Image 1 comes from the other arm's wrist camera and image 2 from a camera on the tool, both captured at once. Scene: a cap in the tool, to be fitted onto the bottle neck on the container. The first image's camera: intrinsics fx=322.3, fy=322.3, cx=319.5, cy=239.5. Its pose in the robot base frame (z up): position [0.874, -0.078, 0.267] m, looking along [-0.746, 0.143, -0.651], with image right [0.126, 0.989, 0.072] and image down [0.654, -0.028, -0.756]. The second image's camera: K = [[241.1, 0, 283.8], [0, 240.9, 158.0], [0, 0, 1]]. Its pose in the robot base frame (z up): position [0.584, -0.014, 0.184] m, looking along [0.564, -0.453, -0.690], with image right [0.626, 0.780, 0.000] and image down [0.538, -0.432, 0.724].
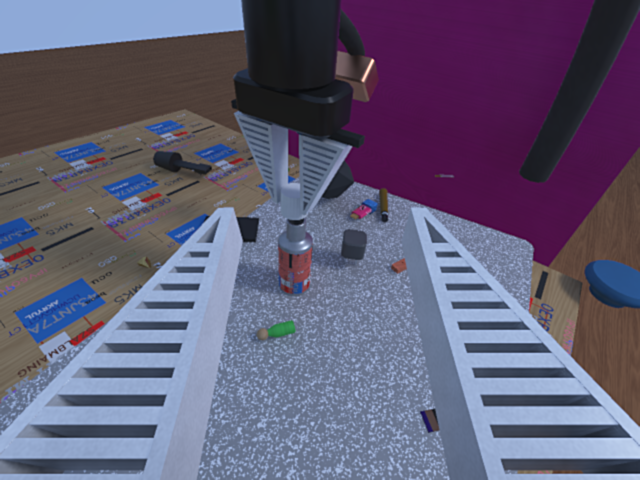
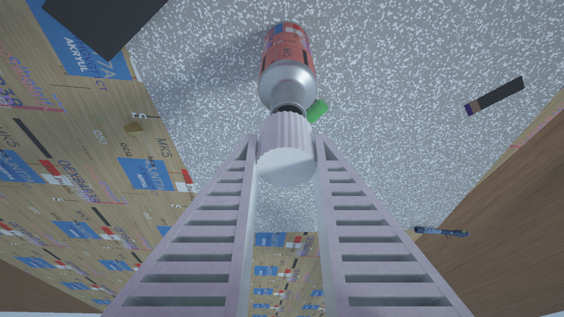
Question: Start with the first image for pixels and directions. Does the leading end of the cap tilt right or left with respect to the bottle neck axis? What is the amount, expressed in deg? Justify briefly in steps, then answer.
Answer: Leading end at (294, 211)
20 mm back along its center line: (294, 192)
If it were straight, that would be at (294, 192)
The difference has a component of 0.0 px left
At about 1.18 px/mm, that's 0.0 / 1.18 = 0.0 mm
Its back end leans asin(0.0 / 20) = 0° that way
=> 0°
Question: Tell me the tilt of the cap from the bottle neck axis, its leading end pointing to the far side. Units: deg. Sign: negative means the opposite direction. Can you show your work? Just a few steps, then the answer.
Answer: Leading end at (294, 211)
20 mm back along its center line: (294, 192)
If it were straight, that would be at (294, 192)
The difference has a component of 0.0 px to the far side
At about 0.64 px/mm, that's 0.0 / 0.64 = 0.0 mm
Its back end leans asin(0.0 / 20) = 0° that way
=> 0
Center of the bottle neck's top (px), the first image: (296, 219)
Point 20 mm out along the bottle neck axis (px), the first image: (296, 201)
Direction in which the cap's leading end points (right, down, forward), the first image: [-0.07, 0.76, 0.65]
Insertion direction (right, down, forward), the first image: [-0.07, 0.76, 0.65]
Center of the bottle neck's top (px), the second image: (288, 117)
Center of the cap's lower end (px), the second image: (285, 132)
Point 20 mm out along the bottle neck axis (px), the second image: (288, 145)
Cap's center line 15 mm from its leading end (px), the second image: (285, 155)
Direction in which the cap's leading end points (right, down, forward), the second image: [0.00, -0.72, 0.69]
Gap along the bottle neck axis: 9.4 mm
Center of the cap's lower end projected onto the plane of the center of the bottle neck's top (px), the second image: (285, 120)
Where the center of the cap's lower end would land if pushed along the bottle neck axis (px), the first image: (294, 220)
